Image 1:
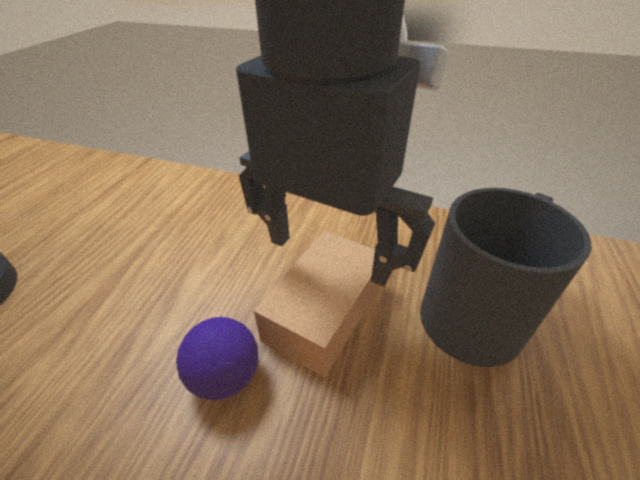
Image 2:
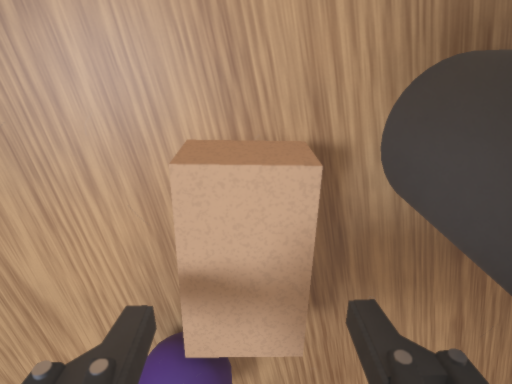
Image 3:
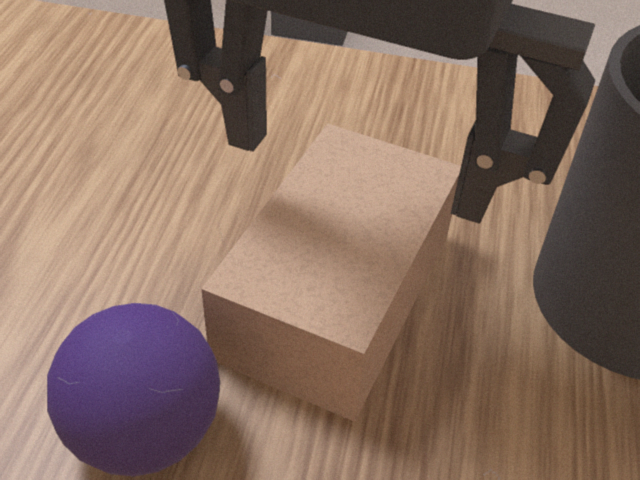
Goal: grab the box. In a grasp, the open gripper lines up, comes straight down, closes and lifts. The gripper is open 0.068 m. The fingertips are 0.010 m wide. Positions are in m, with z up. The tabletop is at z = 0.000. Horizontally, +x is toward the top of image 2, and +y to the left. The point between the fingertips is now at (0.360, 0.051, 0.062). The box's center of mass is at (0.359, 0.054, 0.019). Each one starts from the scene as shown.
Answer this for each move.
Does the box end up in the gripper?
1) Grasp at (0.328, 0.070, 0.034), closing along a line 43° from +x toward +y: No
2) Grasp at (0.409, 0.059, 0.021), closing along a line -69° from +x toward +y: No
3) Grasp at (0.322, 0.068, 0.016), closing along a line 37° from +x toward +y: No
